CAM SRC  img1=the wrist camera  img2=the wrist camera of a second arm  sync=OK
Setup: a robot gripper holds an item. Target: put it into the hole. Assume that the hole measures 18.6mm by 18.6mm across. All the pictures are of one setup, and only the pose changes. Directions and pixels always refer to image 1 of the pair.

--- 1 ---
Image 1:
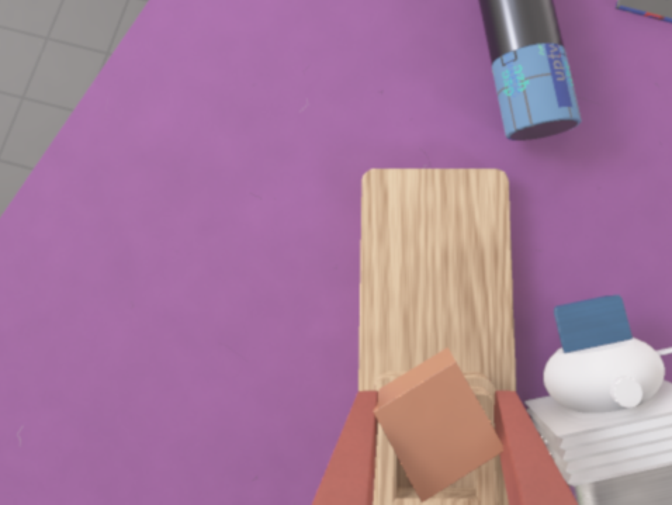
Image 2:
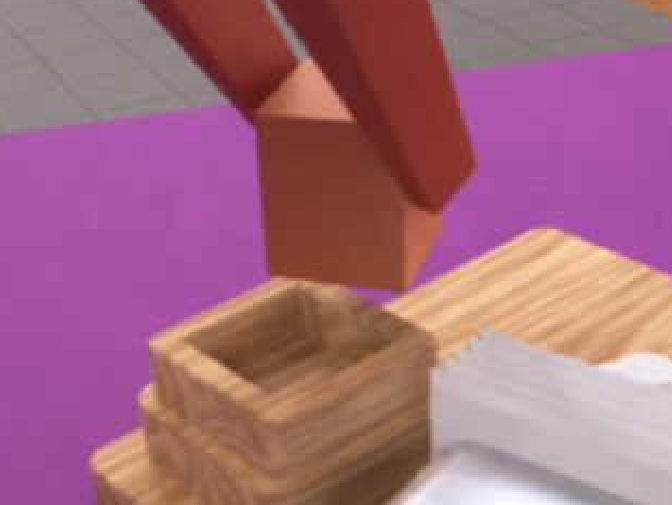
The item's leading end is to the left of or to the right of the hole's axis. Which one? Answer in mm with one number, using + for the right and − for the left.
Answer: -1
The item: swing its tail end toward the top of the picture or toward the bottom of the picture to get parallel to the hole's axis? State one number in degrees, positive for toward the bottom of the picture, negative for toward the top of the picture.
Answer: 0
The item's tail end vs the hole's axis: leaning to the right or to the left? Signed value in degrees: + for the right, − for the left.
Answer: 0
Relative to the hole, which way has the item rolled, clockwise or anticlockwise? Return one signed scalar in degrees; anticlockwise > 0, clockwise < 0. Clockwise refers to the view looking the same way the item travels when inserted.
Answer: 30

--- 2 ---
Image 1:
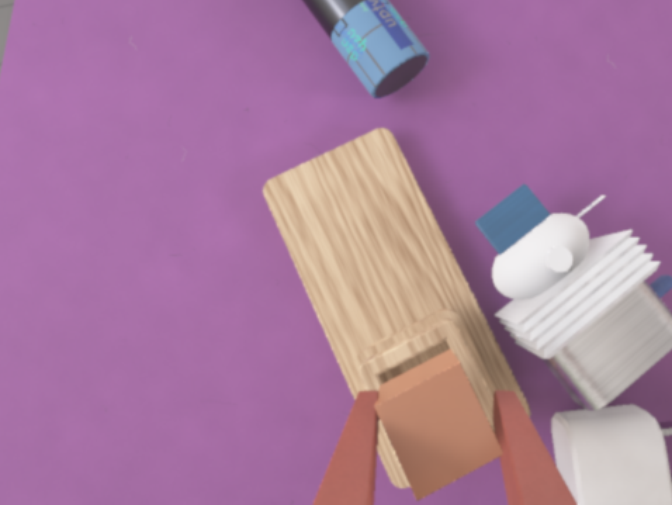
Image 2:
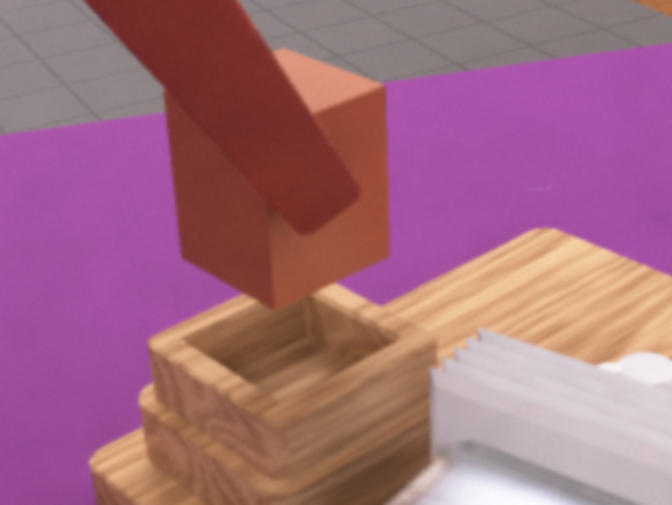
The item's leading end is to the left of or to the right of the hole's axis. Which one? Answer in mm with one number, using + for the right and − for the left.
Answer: 0
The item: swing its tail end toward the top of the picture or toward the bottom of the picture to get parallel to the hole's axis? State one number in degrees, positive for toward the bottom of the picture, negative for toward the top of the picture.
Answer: 0
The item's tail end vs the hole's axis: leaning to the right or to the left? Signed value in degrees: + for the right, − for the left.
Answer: 0
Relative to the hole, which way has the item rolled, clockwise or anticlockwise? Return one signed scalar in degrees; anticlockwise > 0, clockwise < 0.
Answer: 0

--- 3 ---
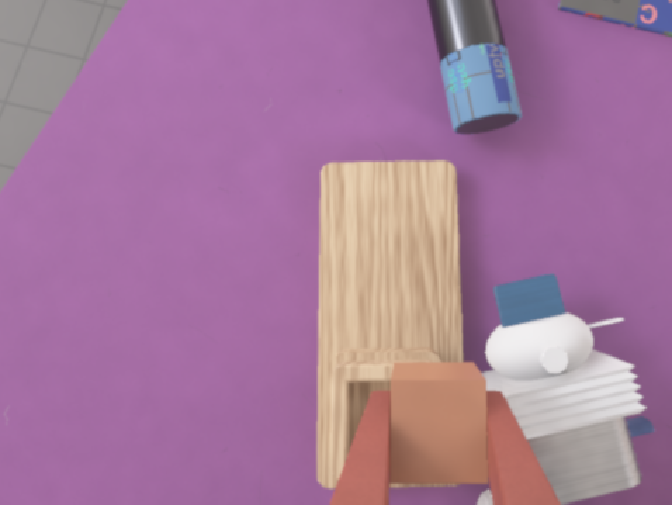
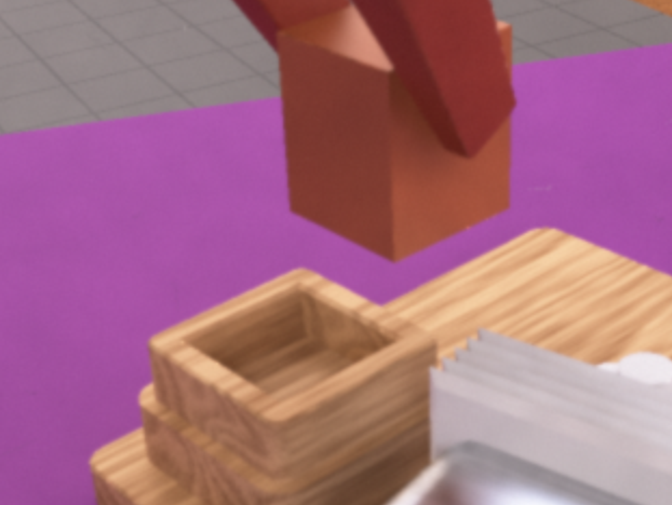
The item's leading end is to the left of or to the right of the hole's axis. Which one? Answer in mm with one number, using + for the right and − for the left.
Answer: 12
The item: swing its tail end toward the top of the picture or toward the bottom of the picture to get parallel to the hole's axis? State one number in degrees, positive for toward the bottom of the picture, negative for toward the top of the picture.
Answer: 0
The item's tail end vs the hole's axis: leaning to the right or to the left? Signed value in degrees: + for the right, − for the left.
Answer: 0
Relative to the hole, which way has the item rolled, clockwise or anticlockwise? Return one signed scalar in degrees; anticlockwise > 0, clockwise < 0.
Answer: -1

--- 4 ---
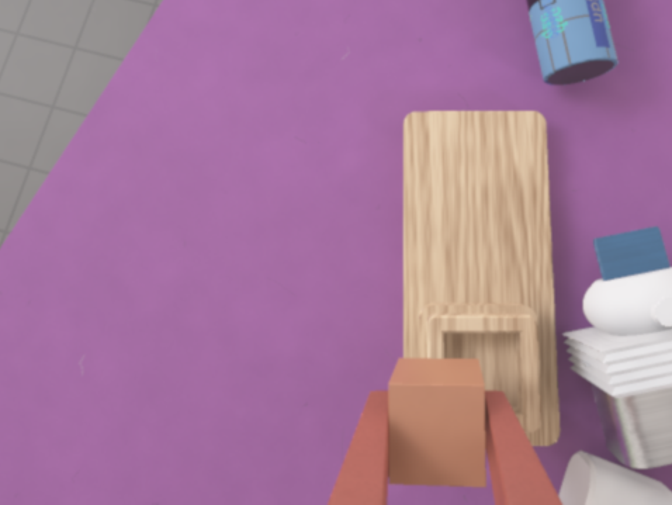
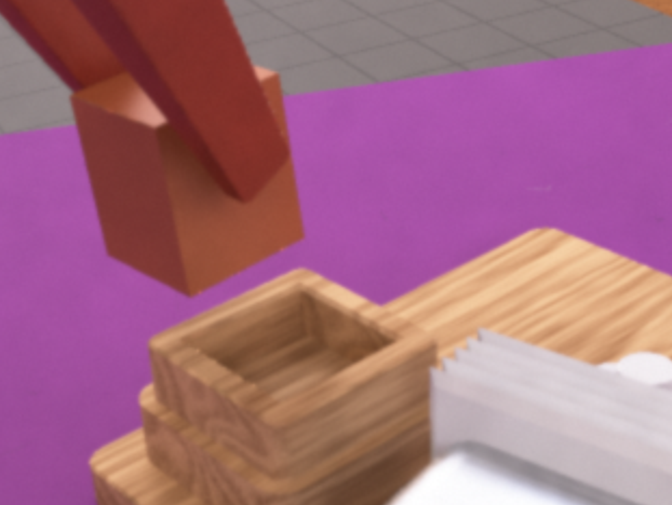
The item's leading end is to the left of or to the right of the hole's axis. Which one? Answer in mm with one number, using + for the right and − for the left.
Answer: -11
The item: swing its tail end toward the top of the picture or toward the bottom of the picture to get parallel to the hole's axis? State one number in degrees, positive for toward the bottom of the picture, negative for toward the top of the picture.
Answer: -3
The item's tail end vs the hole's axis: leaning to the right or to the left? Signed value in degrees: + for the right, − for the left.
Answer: -3
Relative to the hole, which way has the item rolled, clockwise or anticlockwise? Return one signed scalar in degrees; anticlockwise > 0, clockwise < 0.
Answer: 0

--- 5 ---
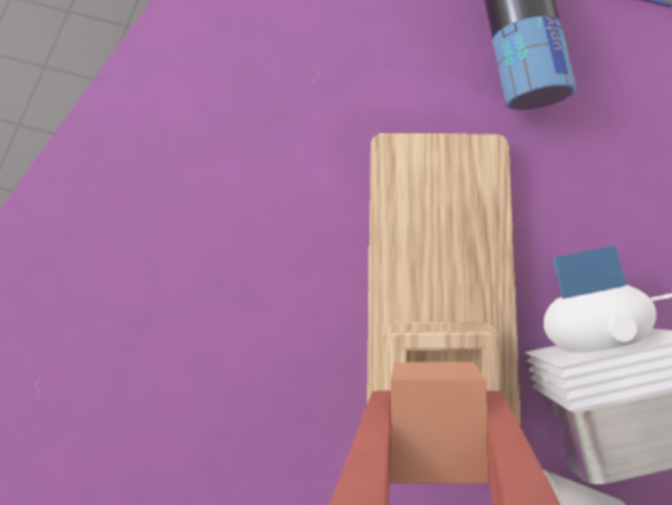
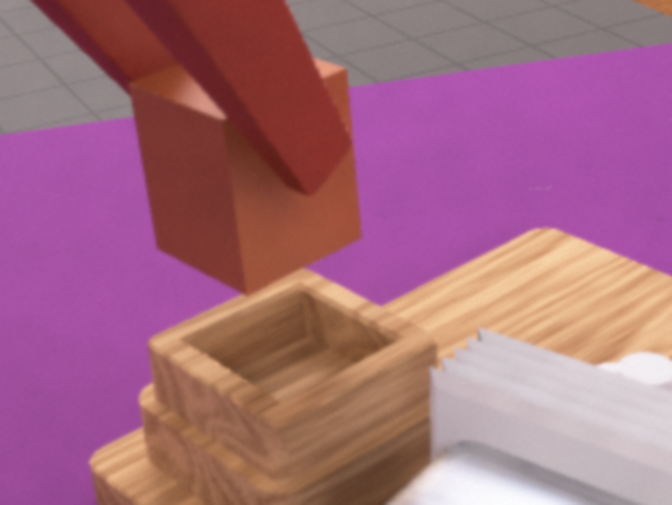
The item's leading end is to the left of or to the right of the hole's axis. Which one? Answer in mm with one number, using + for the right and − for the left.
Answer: -4
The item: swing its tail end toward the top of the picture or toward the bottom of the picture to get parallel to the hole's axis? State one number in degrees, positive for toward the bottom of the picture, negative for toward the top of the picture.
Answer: -2
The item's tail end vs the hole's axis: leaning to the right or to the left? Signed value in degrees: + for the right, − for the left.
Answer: -1
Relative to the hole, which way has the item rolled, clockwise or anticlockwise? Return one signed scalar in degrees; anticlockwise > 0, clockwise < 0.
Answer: 0
